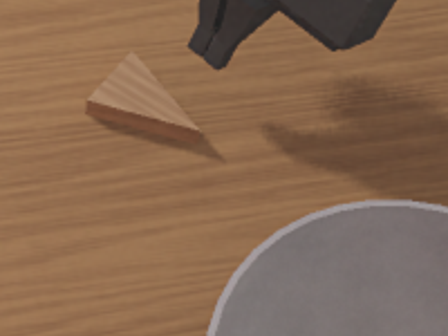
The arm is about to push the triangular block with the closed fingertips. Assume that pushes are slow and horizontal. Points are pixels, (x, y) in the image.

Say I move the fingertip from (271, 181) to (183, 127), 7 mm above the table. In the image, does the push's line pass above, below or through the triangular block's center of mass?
Through it

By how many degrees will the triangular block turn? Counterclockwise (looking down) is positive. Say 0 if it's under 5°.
0
